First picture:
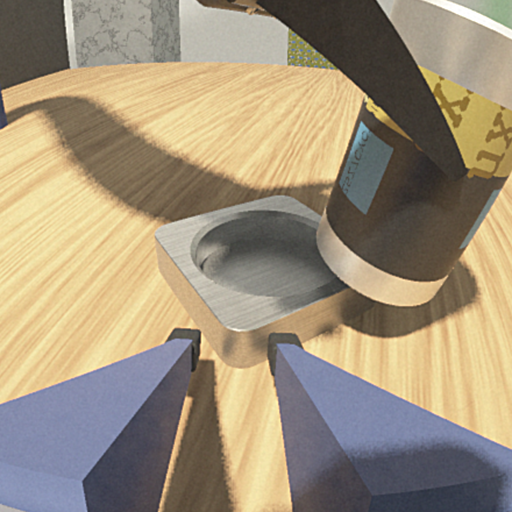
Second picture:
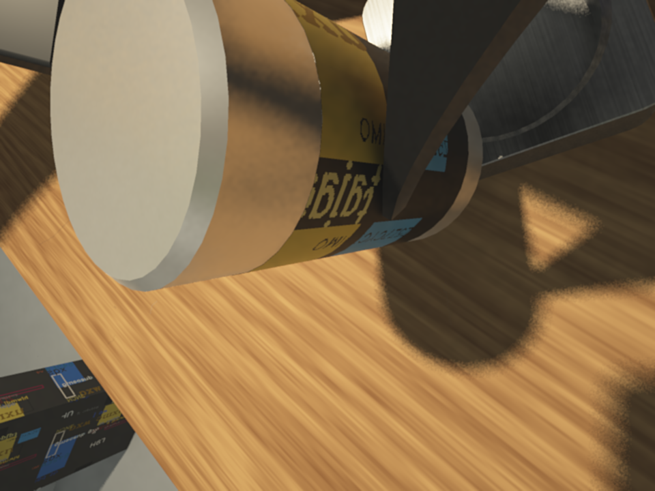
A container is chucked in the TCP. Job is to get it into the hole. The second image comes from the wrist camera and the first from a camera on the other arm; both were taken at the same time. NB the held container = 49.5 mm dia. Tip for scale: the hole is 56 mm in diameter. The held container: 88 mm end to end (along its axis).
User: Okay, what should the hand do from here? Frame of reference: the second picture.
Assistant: Swing the container's rear end 10° right and 7° toward the top of the picture, pivoting on its bottom. Shift the container 24.5 mm right and 34.1 mm toward the top of the picture. Then guide it straight in.
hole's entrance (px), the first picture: (268, 246)
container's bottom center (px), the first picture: (378, 257)
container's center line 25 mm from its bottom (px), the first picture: (406, 202)
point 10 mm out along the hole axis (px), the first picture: (269, 223)
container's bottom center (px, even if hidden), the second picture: (404, 162)
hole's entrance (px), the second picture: (488, 42)
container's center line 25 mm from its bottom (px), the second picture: (359, 156)
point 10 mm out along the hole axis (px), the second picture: (483, 24)
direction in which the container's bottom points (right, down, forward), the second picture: [0.63, -0.10, 0.77]
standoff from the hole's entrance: 4.9 mm
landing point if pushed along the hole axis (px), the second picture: (408, 165)
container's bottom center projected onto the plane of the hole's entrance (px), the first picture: (375, 268)

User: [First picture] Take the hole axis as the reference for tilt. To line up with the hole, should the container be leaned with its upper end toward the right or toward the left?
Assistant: Its upper end should be leaned toward the left.
